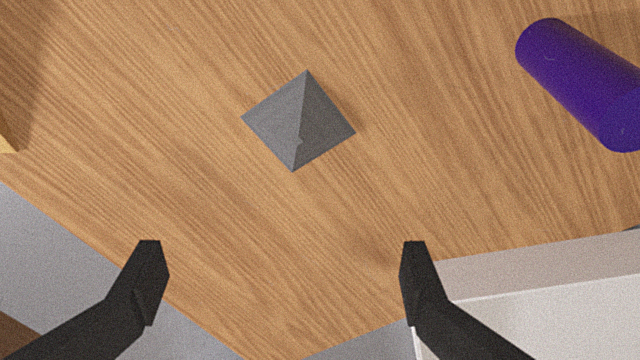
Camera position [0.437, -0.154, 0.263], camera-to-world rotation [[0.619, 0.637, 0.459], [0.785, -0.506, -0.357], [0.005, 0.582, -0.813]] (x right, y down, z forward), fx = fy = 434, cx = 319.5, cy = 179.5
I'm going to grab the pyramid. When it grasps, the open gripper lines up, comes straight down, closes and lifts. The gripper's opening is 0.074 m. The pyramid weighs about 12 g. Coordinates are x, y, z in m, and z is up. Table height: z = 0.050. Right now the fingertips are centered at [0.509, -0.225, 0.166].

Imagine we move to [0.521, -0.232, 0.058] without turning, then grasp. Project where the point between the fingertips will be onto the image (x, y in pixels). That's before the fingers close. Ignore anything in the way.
[300, 130]

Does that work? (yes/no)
no

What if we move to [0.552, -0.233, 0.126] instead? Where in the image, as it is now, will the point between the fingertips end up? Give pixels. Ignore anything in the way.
[339, 255]

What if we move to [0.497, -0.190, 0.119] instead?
[341, 104]
